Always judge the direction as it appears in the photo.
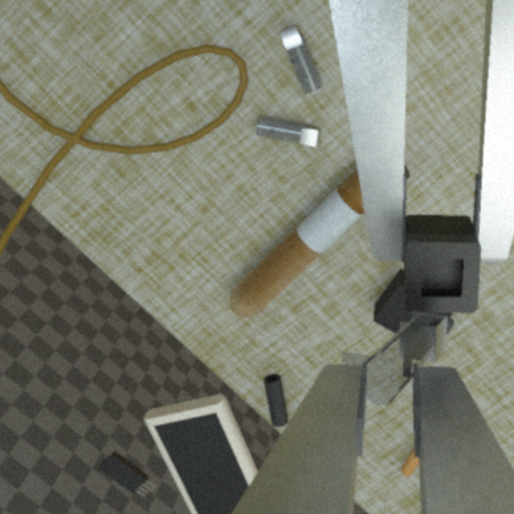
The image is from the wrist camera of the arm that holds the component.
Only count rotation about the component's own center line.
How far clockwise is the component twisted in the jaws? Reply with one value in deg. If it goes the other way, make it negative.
+0.7
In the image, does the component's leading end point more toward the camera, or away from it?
away
